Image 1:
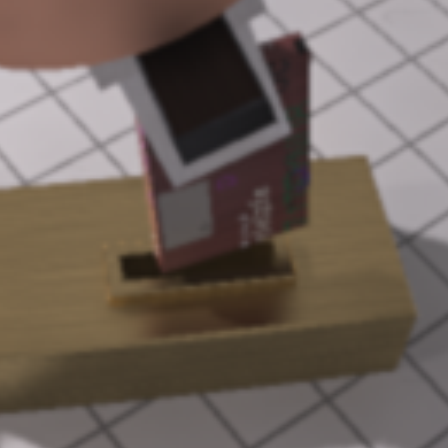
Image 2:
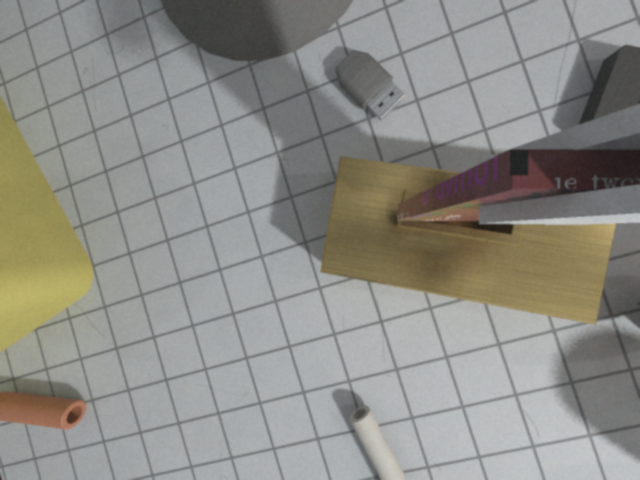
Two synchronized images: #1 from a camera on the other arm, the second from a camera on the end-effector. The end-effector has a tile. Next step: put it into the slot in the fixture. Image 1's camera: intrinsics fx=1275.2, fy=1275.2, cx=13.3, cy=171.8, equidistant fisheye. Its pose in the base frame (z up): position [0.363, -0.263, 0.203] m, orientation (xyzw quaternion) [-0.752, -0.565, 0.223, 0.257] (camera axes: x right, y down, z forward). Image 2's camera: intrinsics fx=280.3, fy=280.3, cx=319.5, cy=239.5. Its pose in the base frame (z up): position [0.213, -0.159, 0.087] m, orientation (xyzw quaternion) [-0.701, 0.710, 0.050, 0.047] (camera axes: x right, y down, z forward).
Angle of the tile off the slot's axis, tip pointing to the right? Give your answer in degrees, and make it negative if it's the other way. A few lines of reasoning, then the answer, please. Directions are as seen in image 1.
Tip at [232, 239]
20 mm back along its center line: [228, 182]
If it were straight, that would be at [241, 178]
The difference has a component of 11.9 px to the left
At about 5.08 px/mm, that's 11.9 / 5.08 = 2.3 mm
Its rear end leans asin(2.3 / 20) = 7° that way, so its tip points to the right
Answer: 7
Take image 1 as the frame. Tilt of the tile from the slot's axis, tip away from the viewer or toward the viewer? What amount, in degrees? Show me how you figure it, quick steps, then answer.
If it were straight, the tile would be seen about 37° from end-on
It's seen about 34° from end-on
Its rear end leans 37 - 34 = 3° toward the viewer, so its tip points away from the viewer
Answer: 3 degrees away
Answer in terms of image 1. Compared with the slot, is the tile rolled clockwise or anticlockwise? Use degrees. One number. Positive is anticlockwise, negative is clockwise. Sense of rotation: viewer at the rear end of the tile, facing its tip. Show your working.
Across its tip, its midline runs from [159, 263] to [303, 215]
Matched to the slot, that would run from [156, 252] to [307, 225]
So it's rolled about 10° anticlockwise
Answer: 10
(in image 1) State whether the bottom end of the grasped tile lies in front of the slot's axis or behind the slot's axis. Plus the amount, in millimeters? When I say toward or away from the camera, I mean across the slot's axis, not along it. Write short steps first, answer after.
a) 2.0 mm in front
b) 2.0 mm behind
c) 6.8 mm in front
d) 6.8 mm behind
Image 1: tip at [232, 239], slot at [199, 260]
Image 2: tip at [447, 212], slot at [461, 216]
Let g be the gap along the axis, d the offset away from image 1's camera, and s the offset to the right in image 1
s ≈ 6.2 mm
In image 1 it looks 5.2 mm out along the axis: 0.59 g + 0.81 d - 0.02 s = 5.2
In image 2 it looks -3.7 mm out along the axis: 0.33 g - 0.59 d - 0.74 s = -3.7
Solving: g = 6.3 mm, d = 2.0 mm
Answer: b
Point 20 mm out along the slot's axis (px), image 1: [206, 201]
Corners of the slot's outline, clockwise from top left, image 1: [118, 255], [273, 239], [280, 265], [122, 281]
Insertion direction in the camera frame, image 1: [0.05, 0.64, 0.77]
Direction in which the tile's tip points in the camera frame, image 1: [0.17, 0.60, 0.78]
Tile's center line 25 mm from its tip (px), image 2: [495, 201]
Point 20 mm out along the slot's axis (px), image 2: [487, 210]
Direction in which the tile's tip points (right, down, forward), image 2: [0.00, 0.01, 1.00]
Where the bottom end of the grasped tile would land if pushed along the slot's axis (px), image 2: [441, 214]
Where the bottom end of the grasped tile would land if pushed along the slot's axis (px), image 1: [229, 256]
